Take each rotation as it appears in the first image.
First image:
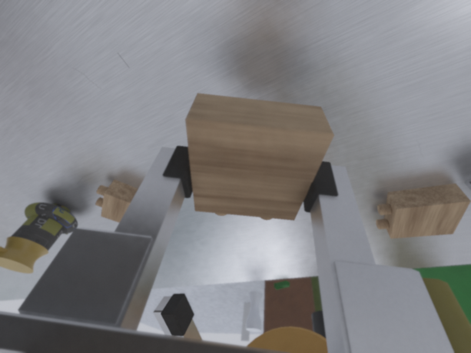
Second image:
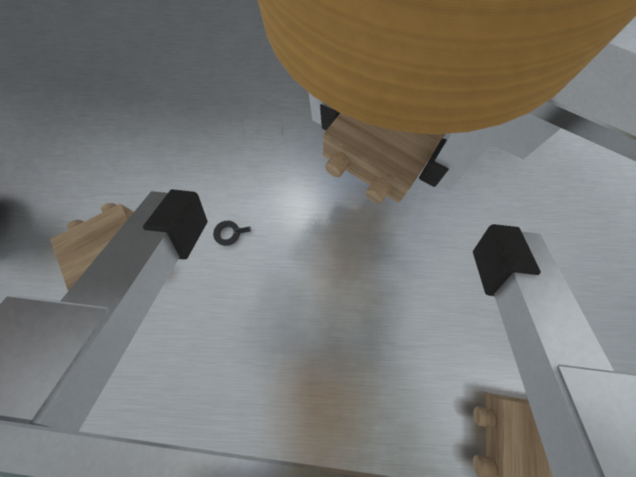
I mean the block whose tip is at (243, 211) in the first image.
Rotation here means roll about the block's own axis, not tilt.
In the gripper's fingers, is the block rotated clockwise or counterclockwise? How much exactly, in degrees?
3 deg counterclockwise
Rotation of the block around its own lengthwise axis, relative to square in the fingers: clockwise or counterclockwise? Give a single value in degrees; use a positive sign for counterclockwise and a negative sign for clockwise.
+3
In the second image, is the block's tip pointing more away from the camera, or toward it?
toward
